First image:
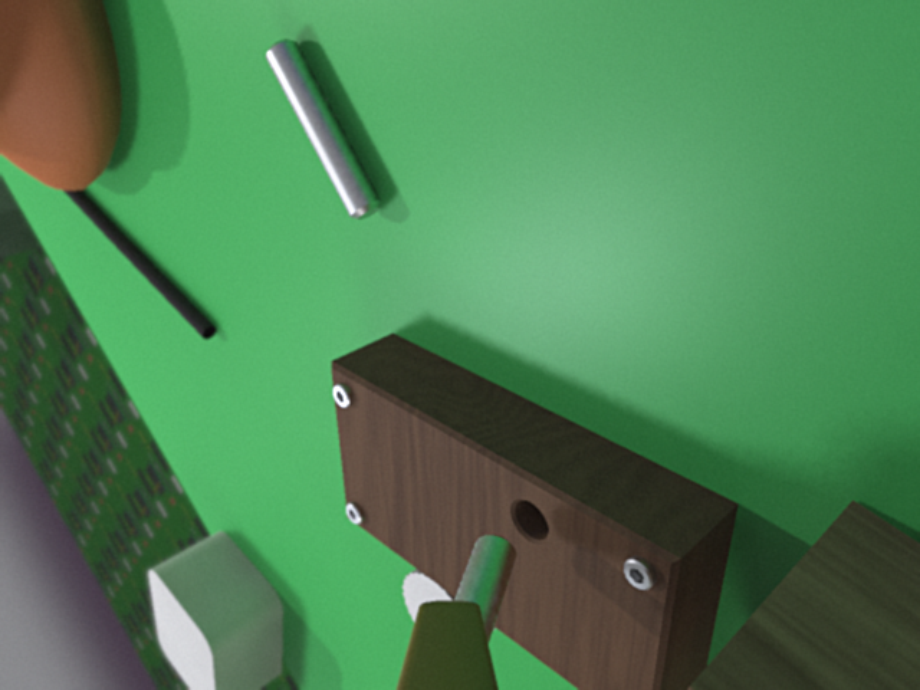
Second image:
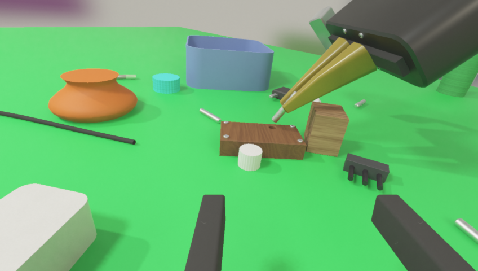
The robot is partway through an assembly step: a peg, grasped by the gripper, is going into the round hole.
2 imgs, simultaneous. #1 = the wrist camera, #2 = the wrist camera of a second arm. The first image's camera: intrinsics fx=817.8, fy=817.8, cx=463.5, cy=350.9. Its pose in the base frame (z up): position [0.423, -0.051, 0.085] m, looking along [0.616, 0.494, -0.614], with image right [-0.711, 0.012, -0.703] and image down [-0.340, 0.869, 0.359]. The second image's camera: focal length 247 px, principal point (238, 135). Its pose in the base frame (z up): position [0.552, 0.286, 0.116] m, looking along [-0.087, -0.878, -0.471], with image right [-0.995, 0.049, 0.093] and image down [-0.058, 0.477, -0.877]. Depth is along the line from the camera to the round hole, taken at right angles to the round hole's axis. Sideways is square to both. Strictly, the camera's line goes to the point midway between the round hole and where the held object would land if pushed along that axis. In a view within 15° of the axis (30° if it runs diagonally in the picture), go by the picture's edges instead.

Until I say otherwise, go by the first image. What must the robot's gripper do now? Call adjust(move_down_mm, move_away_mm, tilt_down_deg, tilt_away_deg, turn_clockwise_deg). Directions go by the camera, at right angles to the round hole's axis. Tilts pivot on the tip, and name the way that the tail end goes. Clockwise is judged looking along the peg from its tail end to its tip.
adjust(0.1, -0.1, -27, 9, 0)
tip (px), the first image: (497, 544)
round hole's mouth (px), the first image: (529, 521)
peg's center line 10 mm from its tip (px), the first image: (481, 593)
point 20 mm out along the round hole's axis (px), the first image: (448, 582)
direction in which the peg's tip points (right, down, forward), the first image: [0.30, -0.60, 0.74]
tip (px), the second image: (273, 120)
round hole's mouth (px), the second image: (272, 127)
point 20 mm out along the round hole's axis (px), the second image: (275, 110)
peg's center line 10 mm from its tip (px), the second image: (279, 114)
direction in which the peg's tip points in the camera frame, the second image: [-0.54, 0.67, 0.51]
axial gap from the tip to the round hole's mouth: 8.1 mm
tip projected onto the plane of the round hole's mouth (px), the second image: (272, 127)
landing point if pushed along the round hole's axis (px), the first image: (529, 521)
